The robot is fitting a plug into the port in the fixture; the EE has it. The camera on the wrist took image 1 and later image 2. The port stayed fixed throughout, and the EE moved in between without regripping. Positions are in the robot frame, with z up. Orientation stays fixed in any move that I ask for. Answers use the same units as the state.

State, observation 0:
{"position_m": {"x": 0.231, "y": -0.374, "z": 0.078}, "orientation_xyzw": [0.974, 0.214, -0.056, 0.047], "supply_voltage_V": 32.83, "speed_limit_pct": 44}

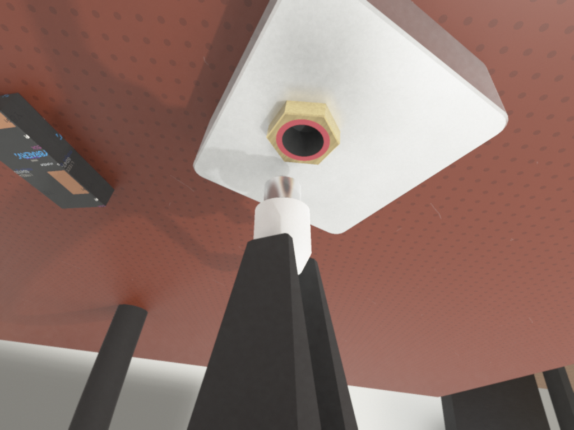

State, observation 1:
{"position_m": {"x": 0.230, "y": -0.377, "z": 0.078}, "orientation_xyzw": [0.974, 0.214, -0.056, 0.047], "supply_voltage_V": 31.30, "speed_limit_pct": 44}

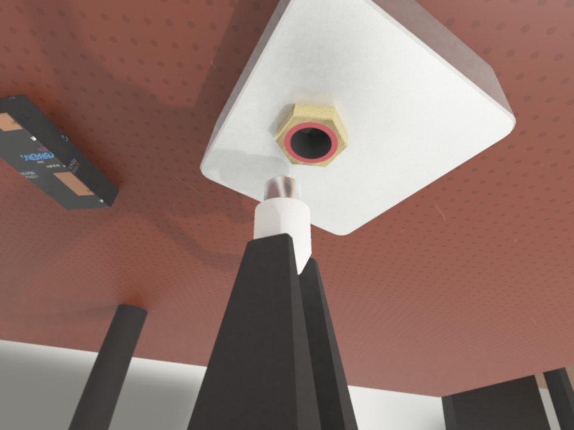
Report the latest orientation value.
[0.974, 0.214, -0.056, 0.047]
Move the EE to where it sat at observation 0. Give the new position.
{"x": 0.231, "y": -0.374, "z": 0.078}
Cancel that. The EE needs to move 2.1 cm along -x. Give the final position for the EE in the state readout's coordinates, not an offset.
{"x": 0.209, "y": -0.377, "z": 0.078}
